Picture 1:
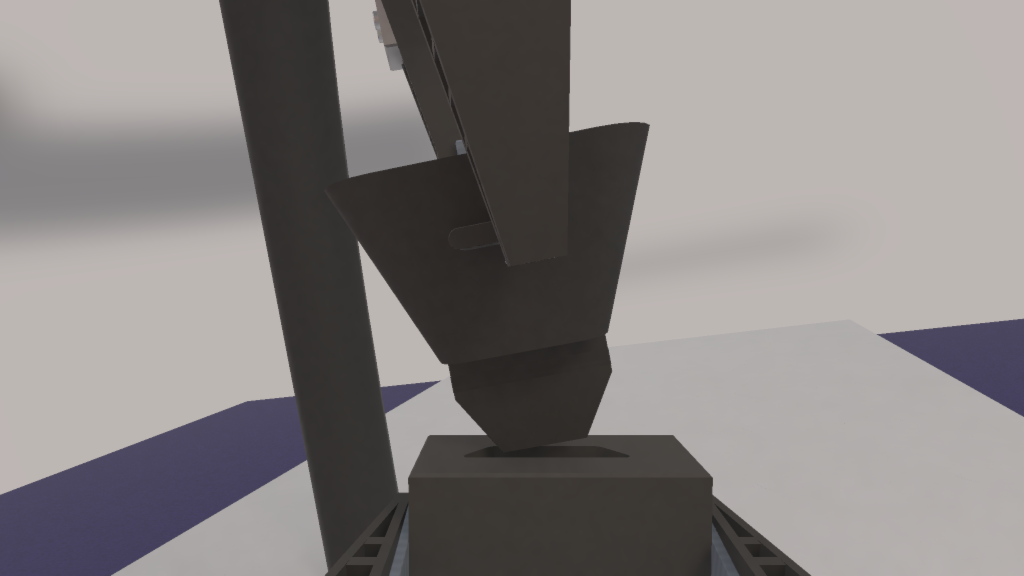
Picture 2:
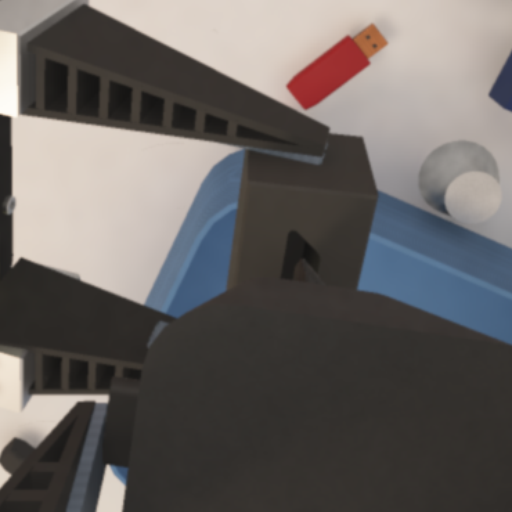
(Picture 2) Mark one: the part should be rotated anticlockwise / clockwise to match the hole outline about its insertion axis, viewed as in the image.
anticlockwise
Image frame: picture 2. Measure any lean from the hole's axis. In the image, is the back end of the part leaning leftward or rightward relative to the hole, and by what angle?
Rightward, 2.2°
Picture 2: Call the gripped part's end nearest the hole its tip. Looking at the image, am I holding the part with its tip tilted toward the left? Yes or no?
Yes
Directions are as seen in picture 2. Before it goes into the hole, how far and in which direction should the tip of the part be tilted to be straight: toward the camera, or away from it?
10.7° toward the camera
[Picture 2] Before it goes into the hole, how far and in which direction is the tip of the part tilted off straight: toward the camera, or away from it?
10.7° away from the camera
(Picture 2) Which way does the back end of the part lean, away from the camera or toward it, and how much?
Toward the camera, 10.7 degrees.
